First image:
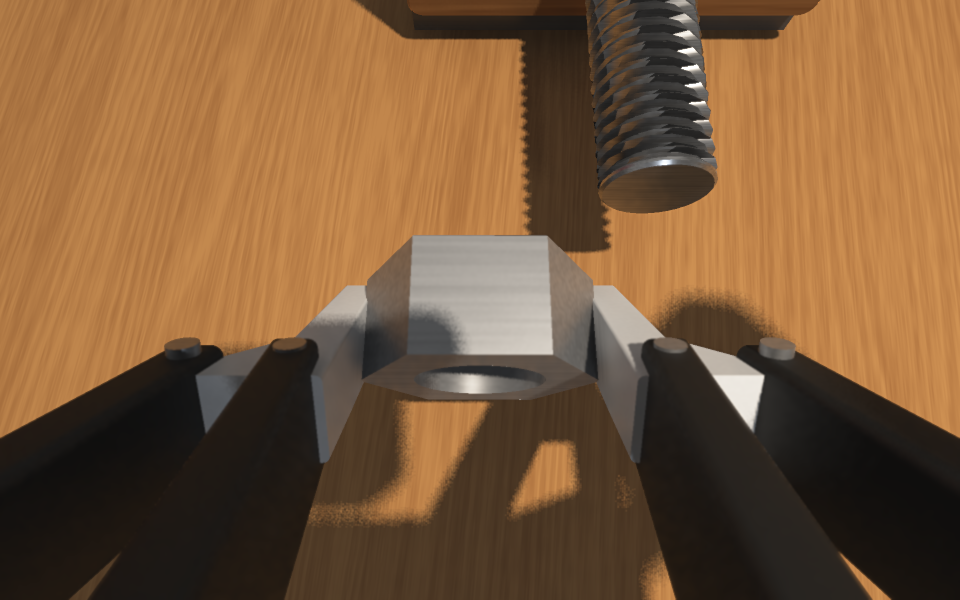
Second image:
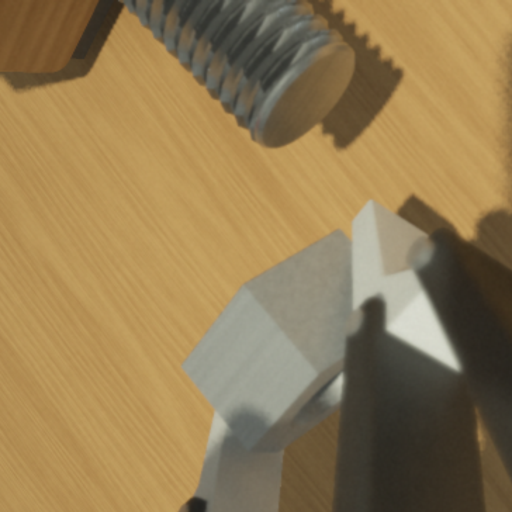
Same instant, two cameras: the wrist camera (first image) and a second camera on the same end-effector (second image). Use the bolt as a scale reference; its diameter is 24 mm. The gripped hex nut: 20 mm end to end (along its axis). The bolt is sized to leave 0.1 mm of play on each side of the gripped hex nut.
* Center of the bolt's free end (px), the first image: [656, 191]
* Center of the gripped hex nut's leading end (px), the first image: [480, 278]
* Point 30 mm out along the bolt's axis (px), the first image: [670, 336]
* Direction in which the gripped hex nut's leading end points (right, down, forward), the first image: [0.00, -0.94, 0.35]
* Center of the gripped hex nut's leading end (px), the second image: [274, 307]
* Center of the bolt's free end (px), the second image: [309, 101]
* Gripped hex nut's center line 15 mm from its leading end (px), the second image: [322, 365]
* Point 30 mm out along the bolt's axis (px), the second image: [427, 221]
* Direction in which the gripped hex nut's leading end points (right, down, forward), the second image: [-0.64, -0.74, 0.21]
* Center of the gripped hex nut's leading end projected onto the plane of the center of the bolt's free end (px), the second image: [213, 242]
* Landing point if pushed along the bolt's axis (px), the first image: [480, 195]

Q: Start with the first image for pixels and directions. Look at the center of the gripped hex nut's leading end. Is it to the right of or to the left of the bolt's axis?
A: Left

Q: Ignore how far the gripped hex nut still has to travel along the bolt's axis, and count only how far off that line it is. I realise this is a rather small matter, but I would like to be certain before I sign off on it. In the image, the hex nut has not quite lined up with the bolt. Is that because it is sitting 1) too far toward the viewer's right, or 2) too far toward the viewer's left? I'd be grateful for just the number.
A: 2

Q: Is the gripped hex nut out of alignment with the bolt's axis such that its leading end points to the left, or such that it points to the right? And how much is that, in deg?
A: 1 deg left

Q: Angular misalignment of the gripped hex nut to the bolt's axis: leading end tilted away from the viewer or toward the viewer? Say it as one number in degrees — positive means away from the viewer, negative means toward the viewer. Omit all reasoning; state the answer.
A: 5

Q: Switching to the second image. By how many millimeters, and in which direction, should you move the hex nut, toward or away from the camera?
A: 18.0 mm toward the camera

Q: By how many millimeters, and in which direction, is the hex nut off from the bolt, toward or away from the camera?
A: 18.0 mm away from the camera
